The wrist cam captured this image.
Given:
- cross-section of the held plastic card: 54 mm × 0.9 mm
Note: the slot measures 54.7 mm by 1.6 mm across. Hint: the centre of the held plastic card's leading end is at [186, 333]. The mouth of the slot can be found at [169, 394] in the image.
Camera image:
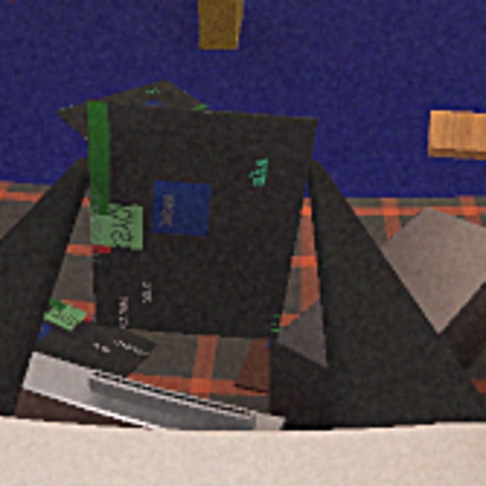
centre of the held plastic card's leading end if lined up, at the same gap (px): [162, 324]
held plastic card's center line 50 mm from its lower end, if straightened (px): [177, 197]

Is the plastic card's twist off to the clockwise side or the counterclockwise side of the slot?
counterclockwise

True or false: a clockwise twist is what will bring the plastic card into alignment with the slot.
True

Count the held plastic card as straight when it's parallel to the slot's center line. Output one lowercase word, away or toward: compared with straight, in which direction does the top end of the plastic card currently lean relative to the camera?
toward

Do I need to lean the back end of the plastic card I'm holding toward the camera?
No.

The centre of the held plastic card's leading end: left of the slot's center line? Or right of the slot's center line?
right

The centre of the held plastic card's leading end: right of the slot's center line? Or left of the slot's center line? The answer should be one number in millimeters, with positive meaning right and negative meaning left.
7

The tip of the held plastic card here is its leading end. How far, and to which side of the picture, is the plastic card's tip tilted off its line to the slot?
4° to the left

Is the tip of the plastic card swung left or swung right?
It's swung left.

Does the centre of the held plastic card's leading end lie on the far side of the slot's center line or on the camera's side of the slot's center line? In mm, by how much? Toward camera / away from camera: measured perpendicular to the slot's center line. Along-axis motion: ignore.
camera's side, 5 mm

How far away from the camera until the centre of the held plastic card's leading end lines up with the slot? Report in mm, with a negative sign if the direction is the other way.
5
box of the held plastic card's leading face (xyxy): [100, 324, 272, 340]
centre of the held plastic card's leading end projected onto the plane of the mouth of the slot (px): [191, 403]
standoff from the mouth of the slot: 32 mm
